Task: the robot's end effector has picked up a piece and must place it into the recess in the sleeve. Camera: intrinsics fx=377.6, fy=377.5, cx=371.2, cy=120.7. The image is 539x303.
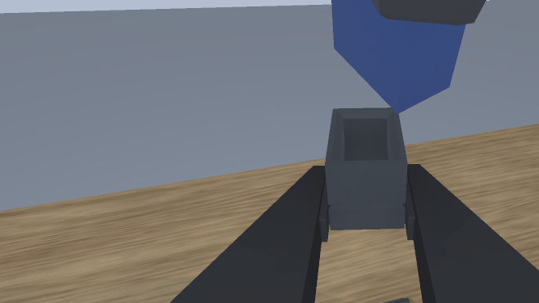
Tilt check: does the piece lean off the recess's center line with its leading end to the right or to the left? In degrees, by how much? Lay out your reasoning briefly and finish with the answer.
Leading end at (388,70)
10 mm back along its center line: (392,30)
If it were straight, that would be at (389,22)
The difference has a component of 2.2 px to the right
At about 5.28 px/mm, that's 2.2 / 5.28 = 0.4 mm
Its back end leans asin(0.4 / 10) = 2° that way, so its leading end points to the left
So: Left, 2°
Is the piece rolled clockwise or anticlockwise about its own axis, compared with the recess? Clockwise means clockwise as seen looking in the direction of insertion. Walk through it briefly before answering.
Across its leading end, its midline runs from (367,80) to (409,61)
Matched to the recess, that would run from (362,70) to (414,70)
So it's rolled about 34° anticlockwise
So: Anticlockwise
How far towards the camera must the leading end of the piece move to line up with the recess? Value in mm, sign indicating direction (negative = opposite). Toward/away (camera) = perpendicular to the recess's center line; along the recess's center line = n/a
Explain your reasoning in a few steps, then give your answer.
Leading end at (388,70), recess at (365,132)
Gap along the axis ≈ 26.0 mm
Pushed straight in, it lands at (387,172)
Its miss has a component of 39.6 px nearer to the camera
Scale that way ≈ 2.13 px/mm
Offset = 39.6 / 2.13 = 18.6 mm
So: -18.6
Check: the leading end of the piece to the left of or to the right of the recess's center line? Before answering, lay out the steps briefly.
Leading end at (388,70), recess at (365,132)
Gap along the axis ≈ 26.0 mm
Pushed straight in, it lands at (387,172)
Its miss has a component of 21.3 px to the right
Scale that way ≈ 3.83 px/mm
Offset = 21.3 / 3.83 = 5.6 mm
So: Right
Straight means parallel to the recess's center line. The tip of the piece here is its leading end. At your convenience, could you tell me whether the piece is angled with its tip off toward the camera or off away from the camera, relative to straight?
Away
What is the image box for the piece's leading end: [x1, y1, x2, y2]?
[340, 36, 441, 112]
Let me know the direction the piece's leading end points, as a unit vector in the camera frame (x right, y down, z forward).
[-0.03, 0.65, 0.76]
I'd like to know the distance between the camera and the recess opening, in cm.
10.7 cm
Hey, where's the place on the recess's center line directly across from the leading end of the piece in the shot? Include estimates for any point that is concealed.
(364,42)
